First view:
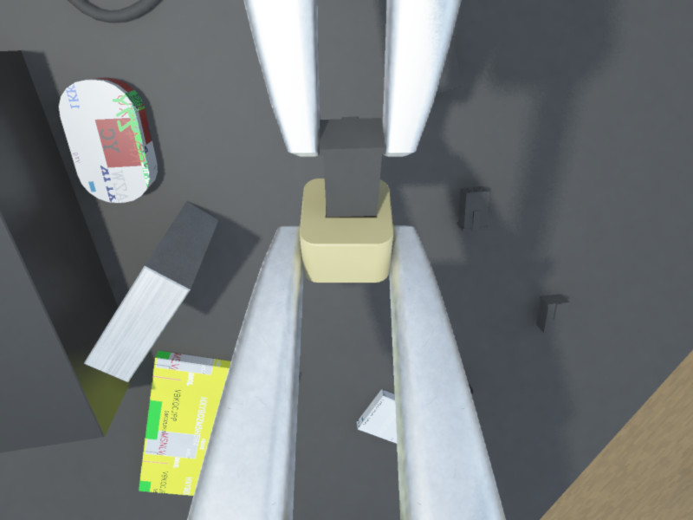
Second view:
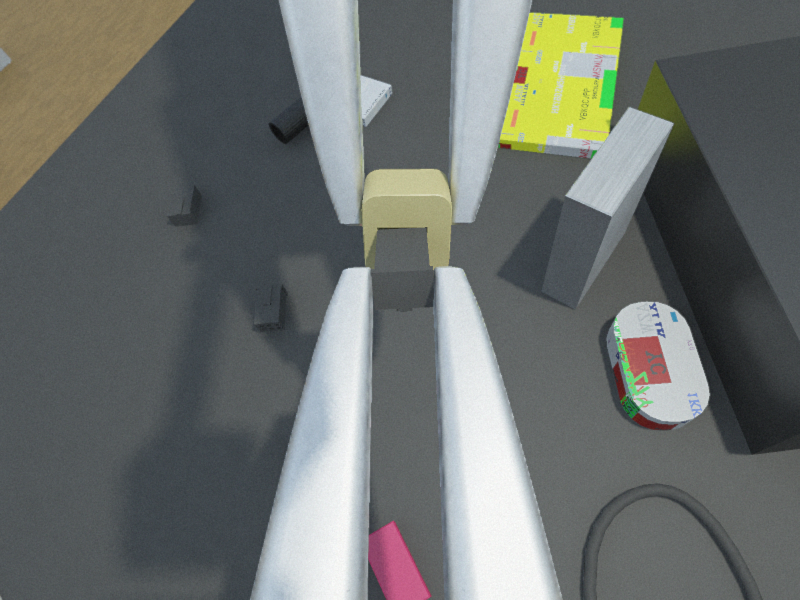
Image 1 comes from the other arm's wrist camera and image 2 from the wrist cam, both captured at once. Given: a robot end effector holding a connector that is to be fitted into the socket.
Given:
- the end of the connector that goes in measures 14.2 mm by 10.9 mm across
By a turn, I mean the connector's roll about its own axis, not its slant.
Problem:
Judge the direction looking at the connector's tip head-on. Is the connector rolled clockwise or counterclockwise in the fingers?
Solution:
clockwise
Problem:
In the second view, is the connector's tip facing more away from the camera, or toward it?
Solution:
away
